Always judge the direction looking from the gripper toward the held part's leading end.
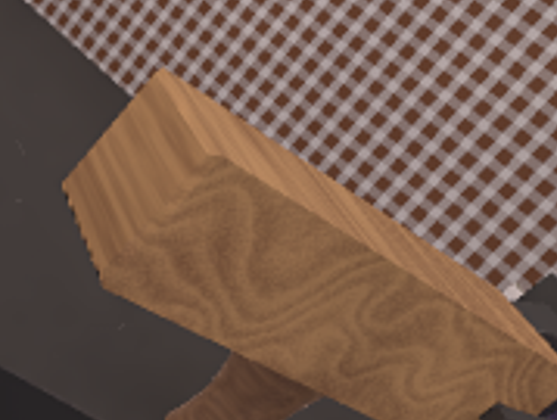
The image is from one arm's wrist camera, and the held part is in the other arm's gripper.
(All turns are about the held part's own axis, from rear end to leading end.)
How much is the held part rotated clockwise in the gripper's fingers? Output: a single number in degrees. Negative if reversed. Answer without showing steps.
4
